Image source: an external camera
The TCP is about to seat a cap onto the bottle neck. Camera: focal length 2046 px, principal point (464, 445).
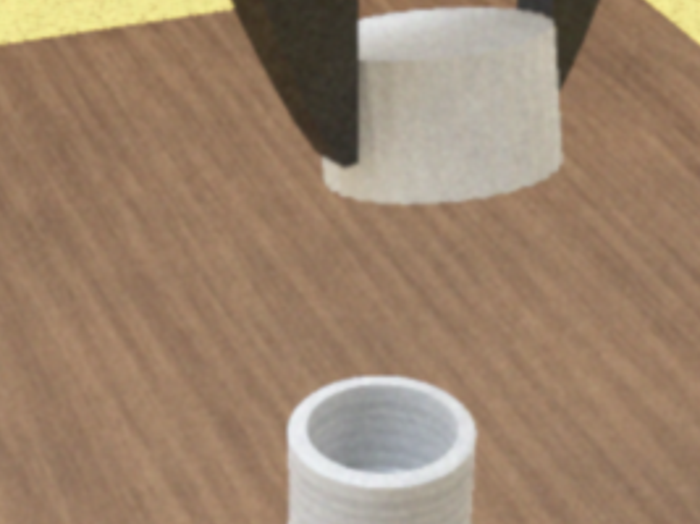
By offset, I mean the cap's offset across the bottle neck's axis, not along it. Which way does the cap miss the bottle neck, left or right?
right

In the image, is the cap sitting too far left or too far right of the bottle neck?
Right

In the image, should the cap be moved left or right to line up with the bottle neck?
Left

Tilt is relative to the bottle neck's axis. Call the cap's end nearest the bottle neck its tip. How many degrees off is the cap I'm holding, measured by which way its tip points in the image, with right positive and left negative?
7°

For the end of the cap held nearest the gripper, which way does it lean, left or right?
left

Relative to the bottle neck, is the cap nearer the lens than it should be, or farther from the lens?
Farther

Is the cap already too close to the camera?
No

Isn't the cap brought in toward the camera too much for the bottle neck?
No

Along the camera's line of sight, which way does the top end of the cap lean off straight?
Away from the camera

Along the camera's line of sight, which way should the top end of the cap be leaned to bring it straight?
Toward the camera

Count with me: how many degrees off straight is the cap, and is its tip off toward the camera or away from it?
14 degrees, toward the camera.
